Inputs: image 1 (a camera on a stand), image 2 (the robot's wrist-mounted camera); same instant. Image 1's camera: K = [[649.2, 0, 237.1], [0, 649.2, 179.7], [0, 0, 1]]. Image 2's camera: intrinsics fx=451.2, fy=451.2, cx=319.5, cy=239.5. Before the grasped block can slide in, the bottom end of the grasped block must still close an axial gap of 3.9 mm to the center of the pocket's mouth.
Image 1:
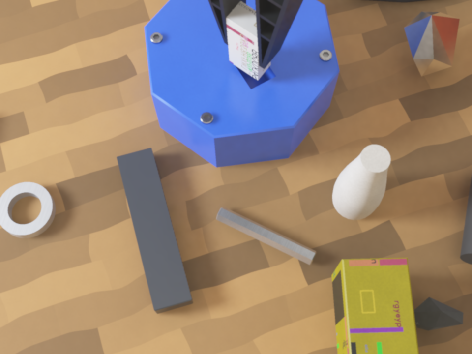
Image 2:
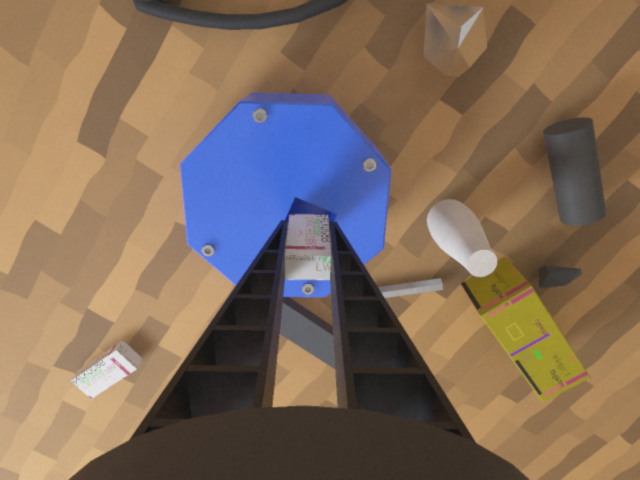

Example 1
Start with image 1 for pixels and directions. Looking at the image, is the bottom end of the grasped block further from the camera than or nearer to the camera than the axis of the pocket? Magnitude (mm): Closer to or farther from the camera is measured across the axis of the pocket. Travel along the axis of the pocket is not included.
0.7 mm nearer
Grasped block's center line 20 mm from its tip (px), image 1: (249, 41)
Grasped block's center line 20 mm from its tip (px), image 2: (308, 245)
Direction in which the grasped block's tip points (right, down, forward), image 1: [0.03, 0.31, 0.95]
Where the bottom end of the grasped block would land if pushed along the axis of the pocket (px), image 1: (249, 67)
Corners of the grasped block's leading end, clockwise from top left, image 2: (289, 214), (328, 214), (327, 235), (289, 235)
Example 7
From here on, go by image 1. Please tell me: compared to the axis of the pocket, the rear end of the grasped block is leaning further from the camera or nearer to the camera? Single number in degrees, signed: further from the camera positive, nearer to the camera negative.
-2
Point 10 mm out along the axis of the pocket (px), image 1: (252, 55)
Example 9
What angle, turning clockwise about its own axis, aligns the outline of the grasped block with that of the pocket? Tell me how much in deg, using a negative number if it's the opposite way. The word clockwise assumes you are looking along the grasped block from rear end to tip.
+23
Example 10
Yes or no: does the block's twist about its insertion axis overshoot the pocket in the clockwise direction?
No
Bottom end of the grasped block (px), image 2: (308, 225)
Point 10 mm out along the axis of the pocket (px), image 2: (309, 227)
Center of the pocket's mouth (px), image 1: (252, 66)
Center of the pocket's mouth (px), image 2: (310, 219)
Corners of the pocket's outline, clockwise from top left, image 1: (229, 56), (253, 43), (276, 76), (250, 89)
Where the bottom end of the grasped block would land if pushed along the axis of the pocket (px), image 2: (308, 221)
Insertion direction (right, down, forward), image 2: [-0.01, -0.39, 0.92]
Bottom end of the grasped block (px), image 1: (250, 63)
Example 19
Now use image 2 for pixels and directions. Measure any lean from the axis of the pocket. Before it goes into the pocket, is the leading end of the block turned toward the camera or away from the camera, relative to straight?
toward
